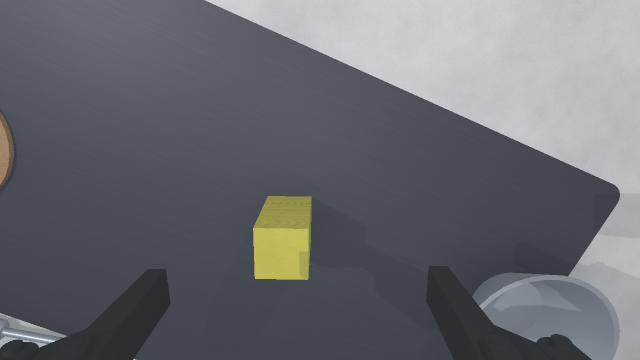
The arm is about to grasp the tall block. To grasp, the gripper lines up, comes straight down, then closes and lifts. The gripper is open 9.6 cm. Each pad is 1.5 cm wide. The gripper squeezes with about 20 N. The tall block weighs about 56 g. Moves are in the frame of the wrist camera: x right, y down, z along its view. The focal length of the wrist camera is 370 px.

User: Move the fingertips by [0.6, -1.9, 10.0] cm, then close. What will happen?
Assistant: It slips out as the fingers close.

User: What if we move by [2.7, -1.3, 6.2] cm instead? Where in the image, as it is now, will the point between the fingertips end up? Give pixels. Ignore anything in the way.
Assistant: [353, 229]

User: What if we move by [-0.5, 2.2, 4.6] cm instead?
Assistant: [293, 304]
